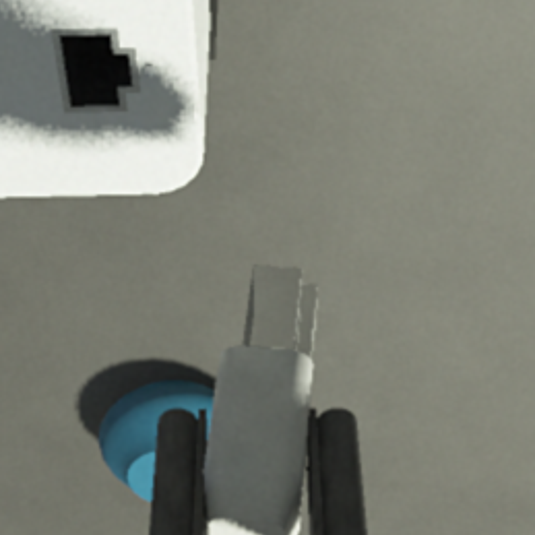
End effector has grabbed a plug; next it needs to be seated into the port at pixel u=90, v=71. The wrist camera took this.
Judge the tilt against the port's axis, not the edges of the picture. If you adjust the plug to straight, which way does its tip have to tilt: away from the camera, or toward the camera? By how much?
Away from the camera, 11 degrees

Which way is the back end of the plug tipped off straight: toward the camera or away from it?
The back end is tipped away from the camera.

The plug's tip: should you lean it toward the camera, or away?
away

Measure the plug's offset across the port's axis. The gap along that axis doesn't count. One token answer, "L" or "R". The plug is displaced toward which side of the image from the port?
R

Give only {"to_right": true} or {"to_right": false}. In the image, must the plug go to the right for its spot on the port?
{"to_right": false}

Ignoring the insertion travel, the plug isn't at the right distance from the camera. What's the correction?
Bring it closer to the camera.

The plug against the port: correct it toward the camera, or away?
toward the camera

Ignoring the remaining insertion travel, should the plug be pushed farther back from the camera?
No.

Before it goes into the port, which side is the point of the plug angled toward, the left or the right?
It's angled toward the right.
